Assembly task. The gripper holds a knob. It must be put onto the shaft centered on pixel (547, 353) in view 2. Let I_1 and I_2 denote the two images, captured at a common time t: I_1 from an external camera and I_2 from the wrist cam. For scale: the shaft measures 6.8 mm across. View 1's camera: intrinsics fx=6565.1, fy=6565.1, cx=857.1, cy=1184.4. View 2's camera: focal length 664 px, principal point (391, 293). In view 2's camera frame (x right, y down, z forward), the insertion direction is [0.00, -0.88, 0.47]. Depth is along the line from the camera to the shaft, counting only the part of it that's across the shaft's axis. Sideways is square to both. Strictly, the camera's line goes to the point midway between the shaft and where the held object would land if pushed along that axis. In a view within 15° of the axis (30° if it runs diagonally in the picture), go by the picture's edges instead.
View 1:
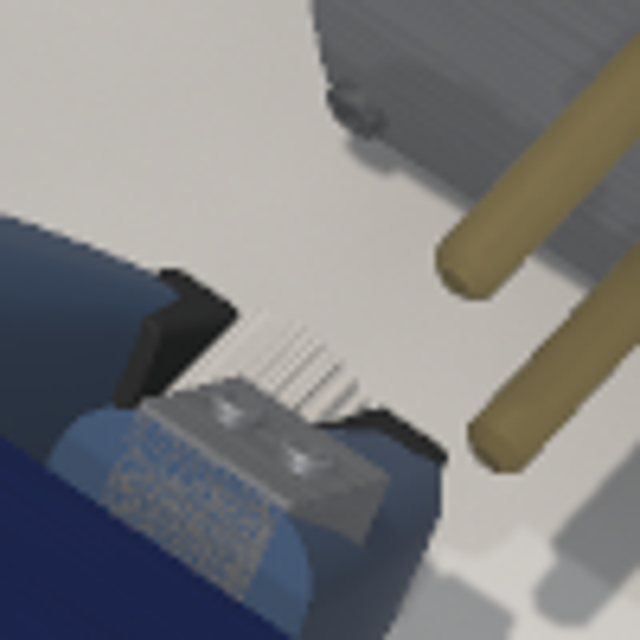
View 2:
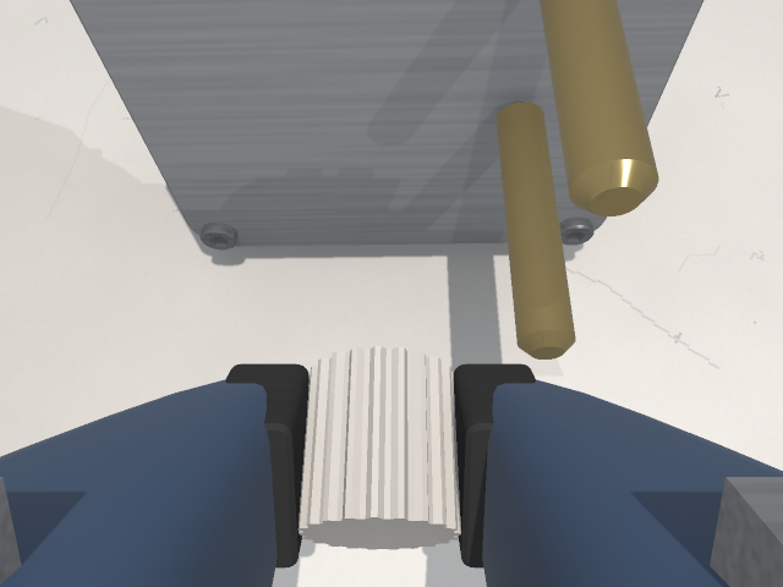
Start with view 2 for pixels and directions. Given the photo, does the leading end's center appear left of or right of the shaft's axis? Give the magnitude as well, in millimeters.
19 mm left

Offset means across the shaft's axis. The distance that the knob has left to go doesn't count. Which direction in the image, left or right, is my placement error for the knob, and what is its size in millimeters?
Left, 19 mm

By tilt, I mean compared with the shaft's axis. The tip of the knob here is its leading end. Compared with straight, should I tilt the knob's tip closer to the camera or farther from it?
Closer to the camera.
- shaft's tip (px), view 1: (484, 458)
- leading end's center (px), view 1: (308, 375)
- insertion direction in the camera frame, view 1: [0.62, -0.72, 0.31]
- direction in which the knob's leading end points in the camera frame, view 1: [0.62, -0.70, 0.35]
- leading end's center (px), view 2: (381, 377)
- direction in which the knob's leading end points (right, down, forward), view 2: [0.01, -0.86, 0.51]
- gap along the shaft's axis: 3 mm
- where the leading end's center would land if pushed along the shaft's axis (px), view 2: (382, 355)
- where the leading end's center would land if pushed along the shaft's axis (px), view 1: (327, 354)
